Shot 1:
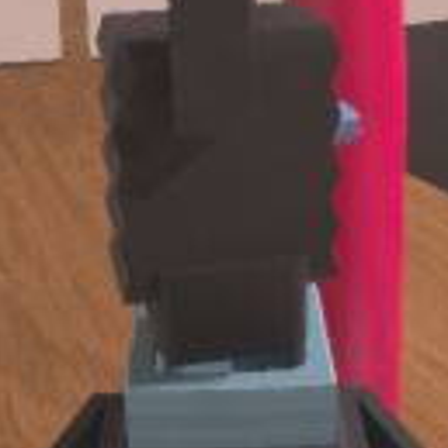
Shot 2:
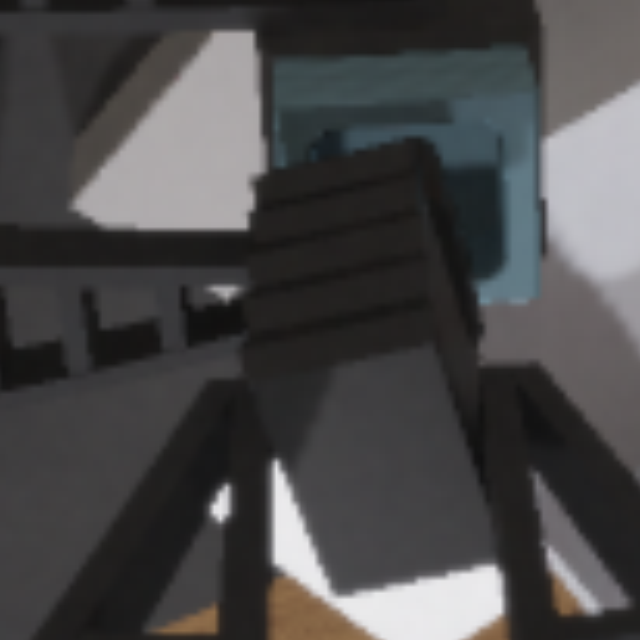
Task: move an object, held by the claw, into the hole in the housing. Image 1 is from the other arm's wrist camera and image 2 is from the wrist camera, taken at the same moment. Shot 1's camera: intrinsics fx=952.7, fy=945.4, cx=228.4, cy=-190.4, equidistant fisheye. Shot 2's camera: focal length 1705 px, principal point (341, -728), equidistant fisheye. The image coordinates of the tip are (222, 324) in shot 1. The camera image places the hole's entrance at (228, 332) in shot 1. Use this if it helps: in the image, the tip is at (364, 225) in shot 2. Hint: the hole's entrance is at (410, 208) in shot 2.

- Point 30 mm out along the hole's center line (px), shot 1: (220, 54)
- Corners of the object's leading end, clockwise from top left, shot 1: (144, 300), (269, 284), (307, 348), (166, 368)
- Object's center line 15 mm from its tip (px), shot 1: (217, 186)
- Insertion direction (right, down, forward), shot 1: [0.02, 1.00, 0.02]
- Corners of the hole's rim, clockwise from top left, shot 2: (309, 132), (503, 120), (507, 277), (320, 289)
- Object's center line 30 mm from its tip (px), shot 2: (380, 470)
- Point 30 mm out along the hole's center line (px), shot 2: (436, 442)
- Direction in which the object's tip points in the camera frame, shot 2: [-0.02, 0.03, 1.00]
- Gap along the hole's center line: 3.2 mm
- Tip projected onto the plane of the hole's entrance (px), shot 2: (363, 204)
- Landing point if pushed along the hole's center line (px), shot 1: (223, 350)

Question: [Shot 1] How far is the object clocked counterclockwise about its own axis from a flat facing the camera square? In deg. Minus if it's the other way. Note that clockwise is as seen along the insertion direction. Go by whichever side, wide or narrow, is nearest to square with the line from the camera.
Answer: 12

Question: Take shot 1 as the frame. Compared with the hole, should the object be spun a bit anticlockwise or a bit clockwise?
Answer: clockwise

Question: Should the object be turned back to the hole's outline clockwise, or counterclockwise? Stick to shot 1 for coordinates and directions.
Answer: clockwise

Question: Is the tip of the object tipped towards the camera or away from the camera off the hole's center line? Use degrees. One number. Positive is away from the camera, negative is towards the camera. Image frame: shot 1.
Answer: 0

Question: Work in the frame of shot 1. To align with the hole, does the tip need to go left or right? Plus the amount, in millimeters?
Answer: Right, 0.6 mm

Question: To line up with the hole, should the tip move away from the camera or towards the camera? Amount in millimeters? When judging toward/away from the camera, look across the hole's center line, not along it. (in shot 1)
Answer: Away, 3.5 mm

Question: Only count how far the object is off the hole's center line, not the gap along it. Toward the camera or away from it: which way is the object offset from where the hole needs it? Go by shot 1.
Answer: Toward

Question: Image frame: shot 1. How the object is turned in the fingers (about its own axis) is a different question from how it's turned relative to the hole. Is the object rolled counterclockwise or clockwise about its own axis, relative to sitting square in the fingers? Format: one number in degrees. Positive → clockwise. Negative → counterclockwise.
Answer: -12
